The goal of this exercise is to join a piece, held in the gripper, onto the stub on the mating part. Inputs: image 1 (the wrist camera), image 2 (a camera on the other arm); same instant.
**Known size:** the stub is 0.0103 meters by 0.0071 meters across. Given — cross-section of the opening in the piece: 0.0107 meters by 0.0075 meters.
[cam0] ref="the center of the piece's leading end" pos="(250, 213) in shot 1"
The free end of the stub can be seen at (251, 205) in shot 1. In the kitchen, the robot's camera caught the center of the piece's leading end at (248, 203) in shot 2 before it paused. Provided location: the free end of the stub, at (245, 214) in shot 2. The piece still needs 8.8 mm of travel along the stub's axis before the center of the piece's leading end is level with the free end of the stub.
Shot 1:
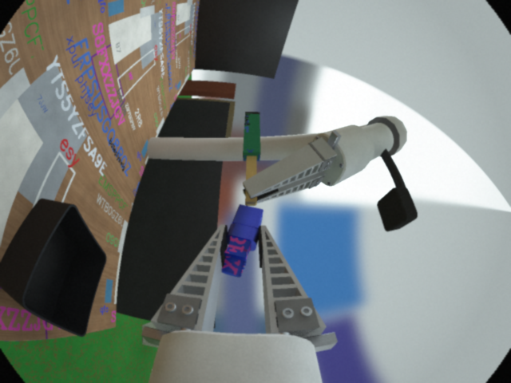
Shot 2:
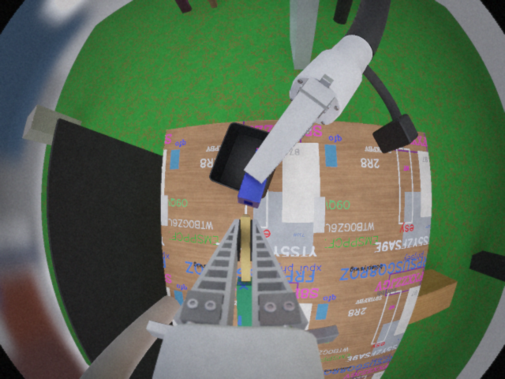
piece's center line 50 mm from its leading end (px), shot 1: (233, 265)
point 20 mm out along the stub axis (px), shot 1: (250, 226)
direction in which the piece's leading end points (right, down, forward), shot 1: [0.23, -0.65, 0.72]
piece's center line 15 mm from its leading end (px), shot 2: (253, 185)
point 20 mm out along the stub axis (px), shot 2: (245, 188)
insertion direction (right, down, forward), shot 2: [0.00, 1.00, -0.07]
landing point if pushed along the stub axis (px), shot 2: (248, 214)
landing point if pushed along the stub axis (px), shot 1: (250, 204)

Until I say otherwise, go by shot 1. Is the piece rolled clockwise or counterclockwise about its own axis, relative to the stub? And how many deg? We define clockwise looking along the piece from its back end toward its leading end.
counterclockwise, 1°

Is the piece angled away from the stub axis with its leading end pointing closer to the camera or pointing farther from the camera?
farther

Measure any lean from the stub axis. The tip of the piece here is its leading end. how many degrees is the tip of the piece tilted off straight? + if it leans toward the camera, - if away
-17°

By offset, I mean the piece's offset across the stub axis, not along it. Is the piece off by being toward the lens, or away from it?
Toward the lens, 1.9 mm.

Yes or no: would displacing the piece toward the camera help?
No

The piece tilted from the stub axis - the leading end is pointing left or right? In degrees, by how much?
right, 14°

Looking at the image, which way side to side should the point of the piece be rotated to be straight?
Left

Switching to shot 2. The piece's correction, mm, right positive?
-1.9 mm
